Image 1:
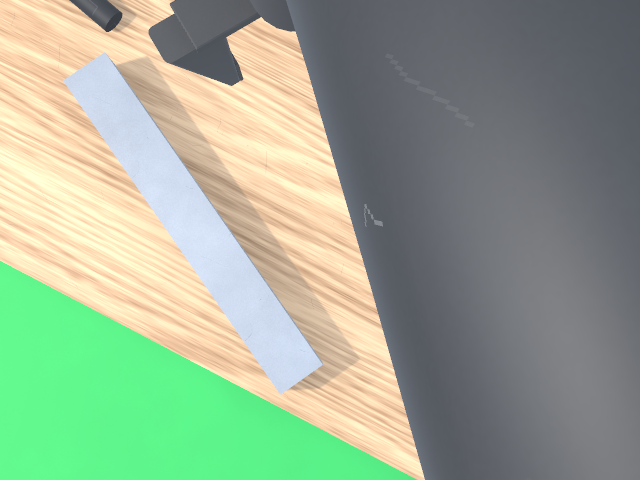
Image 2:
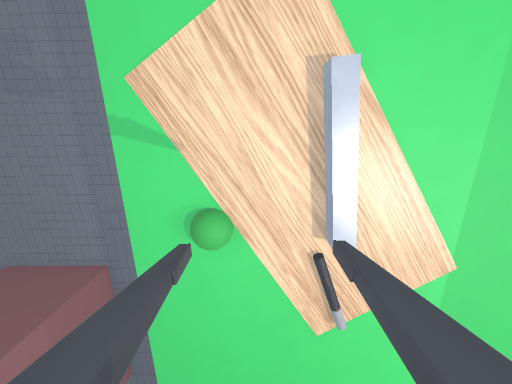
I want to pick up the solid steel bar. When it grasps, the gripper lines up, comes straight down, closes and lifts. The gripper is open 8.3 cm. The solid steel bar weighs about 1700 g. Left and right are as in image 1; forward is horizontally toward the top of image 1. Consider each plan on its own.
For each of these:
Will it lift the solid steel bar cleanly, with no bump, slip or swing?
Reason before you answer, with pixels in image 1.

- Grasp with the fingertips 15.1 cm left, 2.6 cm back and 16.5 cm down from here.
Open fingertips: (21, 179) and (135, 113)
Their height above the table: 1.3 cm
Way in: a finger hits the solid steel bar at (133, 112).
Answer: No.

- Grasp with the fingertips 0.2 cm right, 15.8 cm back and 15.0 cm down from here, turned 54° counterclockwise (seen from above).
Open fingertips: (314, 426) and (325, 289)
Their height above the table: 2.7 cm
Way in: clear.
The fingers overlap it by 0.3 cm from their tips.
They meet a corner or a slope.
That's too steep for friction to hold.
Answer: No.
